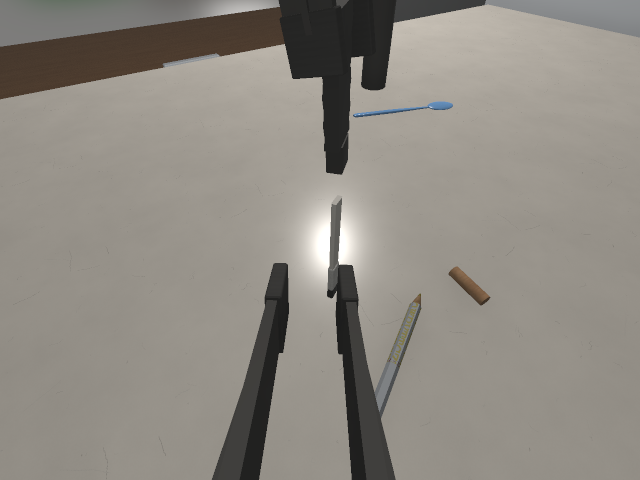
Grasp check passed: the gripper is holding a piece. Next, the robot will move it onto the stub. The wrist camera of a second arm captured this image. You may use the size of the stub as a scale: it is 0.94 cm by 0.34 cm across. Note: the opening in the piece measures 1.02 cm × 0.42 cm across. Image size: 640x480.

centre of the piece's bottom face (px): [337, 166]
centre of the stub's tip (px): [336, 200]
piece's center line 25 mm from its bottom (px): [337, 126]
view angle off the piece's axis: 54.9°
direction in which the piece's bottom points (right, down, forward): [0.04, 0.67, 0.74]
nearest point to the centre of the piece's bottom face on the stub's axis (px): [338, 174]
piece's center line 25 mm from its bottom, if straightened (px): [339, 126]
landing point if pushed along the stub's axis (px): [336, 191]

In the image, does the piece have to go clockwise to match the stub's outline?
Yes.

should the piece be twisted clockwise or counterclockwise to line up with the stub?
clockwise

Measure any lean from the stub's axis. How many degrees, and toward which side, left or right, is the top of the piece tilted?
2.2 degrees, left

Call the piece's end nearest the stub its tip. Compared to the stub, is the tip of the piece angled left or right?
Right.

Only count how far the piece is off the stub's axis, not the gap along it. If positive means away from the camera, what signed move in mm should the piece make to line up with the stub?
-8.4 mm

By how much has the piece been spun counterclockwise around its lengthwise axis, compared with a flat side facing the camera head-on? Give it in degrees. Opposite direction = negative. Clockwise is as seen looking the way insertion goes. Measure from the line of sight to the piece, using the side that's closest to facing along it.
-14.0

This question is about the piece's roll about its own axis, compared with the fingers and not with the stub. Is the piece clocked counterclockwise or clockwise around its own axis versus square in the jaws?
counterclockwise
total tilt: 2.6°
